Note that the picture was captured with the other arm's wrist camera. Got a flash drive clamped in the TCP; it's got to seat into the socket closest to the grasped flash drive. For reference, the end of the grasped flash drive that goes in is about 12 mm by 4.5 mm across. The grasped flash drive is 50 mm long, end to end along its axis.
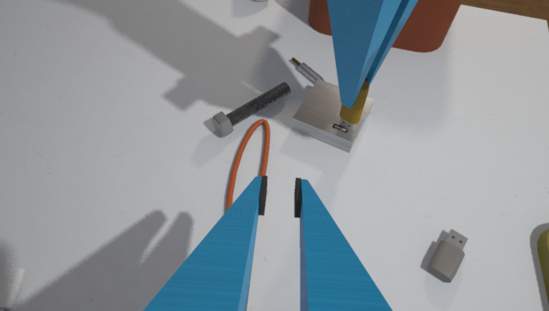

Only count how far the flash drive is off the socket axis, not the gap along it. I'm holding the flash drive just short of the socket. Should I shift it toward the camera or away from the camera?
I should shift it toward the camera.
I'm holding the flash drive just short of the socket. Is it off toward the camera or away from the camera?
It's off away from the camera.
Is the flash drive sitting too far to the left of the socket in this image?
No
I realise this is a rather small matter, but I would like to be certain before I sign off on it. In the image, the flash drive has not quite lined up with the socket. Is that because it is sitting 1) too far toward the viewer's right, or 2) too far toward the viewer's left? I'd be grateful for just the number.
1
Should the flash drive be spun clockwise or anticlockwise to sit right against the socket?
anticlockwise
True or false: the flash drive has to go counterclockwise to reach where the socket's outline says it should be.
True.
